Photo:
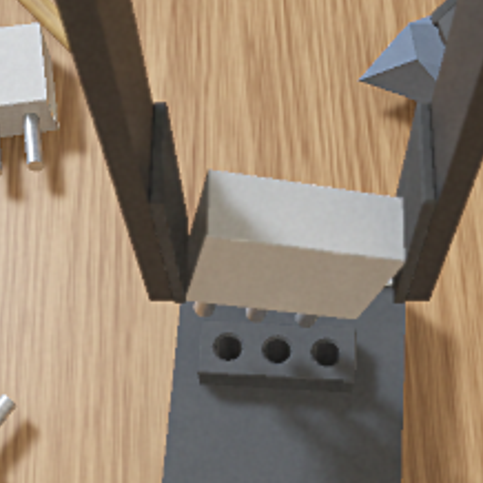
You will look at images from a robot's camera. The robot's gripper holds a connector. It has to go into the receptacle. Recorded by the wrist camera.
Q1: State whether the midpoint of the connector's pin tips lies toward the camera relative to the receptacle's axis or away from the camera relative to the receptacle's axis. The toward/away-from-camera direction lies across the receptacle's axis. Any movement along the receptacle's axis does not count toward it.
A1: Away

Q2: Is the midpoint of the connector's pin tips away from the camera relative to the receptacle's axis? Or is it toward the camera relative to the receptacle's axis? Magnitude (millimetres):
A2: Away, 4.1 mm
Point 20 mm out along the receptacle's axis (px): (277, 311)
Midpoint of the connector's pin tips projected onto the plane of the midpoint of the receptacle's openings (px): (256, 335)

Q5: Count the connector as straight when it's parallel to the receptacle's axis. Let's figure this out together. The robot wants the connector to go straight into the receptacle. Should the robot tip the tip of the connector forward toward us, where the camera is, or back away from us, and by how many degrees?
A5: Forward toward us, 4 degrees.

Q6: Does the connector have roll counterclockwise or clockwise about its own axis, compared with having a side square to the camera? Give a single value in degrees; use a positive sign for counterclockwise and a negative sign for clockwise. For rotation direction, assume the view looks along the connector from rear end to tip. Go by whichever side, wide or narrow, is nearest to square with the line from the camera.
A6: 26
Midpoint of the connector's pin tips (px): (255, 313)

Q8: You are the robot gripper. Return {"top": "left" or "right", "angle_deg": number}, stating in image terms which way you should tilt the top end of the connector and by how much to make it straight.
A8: {"top": "left", "angle_deg": 14}

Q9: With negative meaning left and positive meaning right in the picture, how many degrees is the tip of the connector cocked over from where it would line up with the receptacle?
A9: -14°
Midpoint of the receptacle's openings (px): (277, 350)
